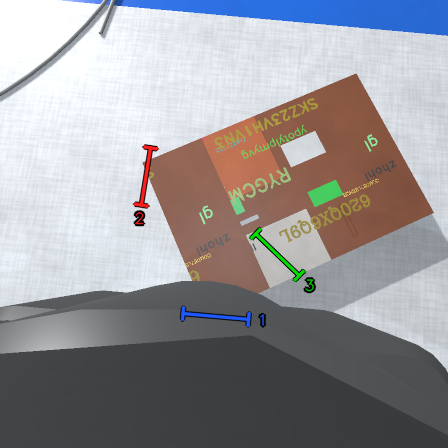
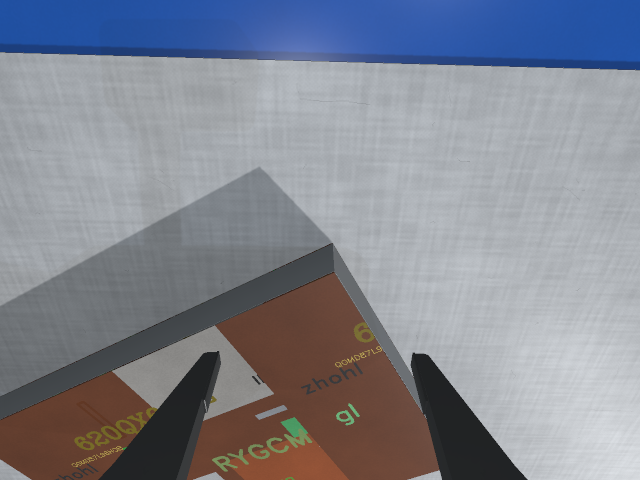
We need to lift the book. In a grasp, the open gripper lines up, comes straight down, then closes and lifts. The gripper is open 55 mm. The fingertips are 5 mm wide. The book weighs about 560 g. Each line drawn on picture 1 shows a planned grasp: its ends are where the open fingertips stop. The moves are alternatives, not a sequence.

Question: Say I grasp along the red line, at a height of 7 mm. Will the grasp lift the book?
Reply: No

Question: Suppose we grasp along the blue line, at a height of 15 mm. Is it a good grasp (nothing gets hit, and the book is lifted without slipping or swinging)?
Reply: No.

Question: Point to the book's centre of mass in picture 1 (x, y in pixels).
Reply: (283, 190)
